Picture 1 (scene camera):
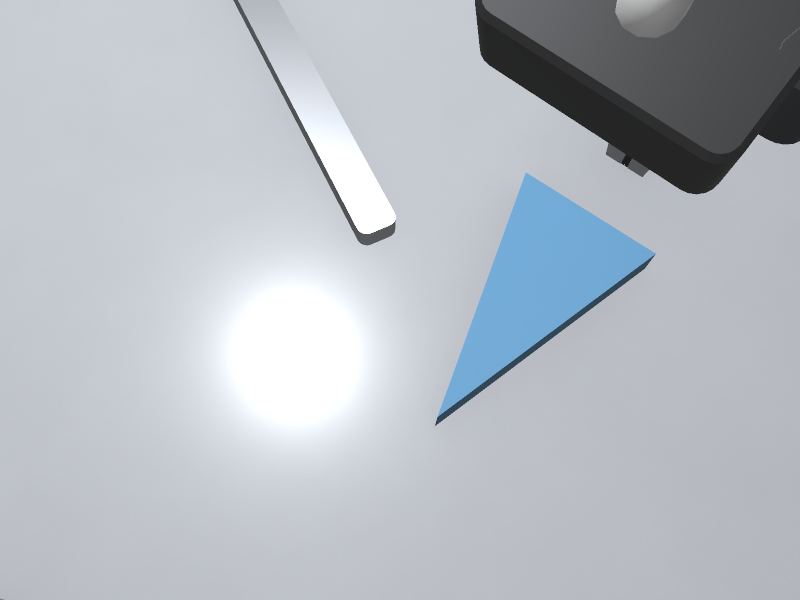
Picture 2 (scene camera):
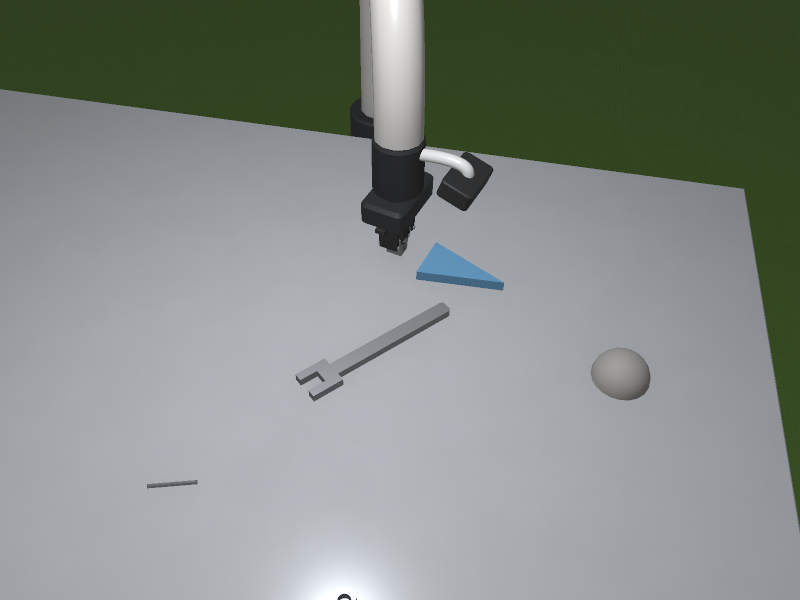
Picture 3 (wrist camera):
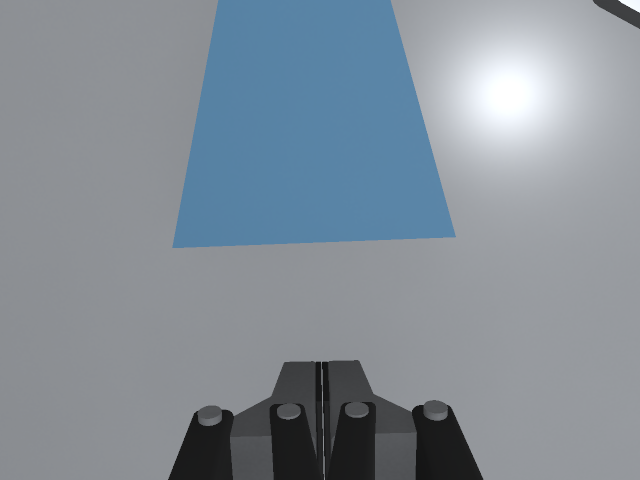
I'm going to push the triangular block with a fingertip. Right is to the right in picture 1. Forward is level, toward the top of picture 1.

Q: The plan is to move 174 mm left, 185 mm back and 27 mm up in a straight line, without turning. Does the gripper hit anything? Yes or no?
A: Yes
